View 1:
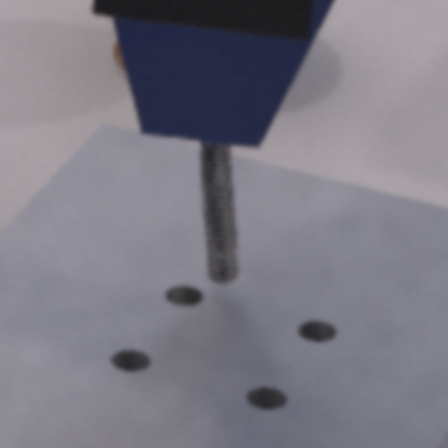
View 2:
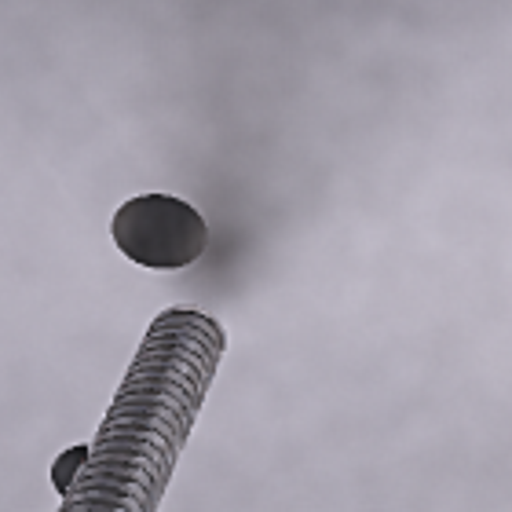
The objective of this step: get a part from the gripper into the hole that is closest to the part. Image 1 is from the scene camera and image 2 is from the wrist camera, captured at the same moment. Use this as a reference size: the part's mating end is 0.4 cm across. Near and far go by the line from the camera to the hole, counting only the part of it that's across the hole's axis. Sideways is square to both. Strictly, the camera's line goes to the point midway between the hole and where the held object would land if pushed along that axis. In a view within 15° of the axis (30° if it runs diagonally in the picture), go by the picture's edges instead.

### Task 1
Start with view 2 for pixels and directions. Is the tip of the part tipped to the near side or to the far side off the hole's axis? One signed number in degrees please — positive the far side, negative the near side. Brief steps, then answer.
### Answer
If it were straight, the part would be seen about 47° from end-on
It's seen about 42° from end-on
Its back end leans 47 - 42 = 5° to the near side, so its tip points to the far side
=> 5
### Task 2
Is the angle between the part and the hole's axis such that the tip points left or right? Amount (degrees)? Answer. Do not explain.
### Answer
Right, 3°
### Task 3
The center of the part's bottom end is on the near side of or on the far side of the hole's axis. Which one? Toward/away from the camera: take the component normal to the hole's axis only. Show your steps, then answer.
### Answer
View 2: tip at (188, 336), hole at (159, 232)
View 1: tip at (223, 277), hole at (184, 295)
Let g be the gap along the axis, d the offset away from view 2's camera, and s the offset to the right in view 2
s ≈ 3.3 mm
In view 2 it looks 4.0 mm out along the axis: 0.71 g + 0.7 d - 0.01 s = 4.0
In view 1 it looks 2.5 mm out along the axis: 0.85 g - 0.24 d + 0.47 s = 2.5
Solving: g = 2.1 mm, d = 3.6 mm
=> Far side
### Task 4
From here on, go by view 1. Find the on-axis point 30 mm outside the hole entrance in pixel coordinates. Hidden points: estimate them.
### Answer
(195, 76)
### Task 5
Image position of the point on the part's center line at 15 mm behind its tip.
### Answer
(215, 168)
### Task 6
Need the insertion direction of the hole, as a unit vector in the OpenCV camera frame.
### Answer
[0.02, 0.88, 0.48]
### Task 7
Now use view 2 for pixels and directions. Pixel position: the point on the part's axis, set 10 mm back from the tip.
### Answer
(116, 490)
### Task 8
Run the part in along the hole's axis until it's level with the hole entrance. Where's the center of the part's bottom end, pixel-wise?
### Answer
(201, 302)
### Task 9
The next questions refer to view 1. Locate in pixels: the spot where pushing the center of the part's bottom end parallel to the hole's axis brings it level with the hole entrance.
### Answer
(223, 292)
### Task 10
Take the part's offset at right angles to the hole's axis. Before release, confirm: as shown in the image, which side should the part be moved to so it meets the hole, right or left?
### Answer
Left
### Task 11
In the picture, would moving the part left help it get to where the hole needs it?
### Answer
Yes
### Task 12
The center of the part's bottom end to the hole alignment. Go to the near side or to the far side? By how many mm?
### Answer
Near side, 1.3 mm
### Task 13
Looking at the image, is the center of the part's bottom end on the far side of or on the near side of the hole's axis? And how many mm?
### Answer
Far side, 1.3 mm
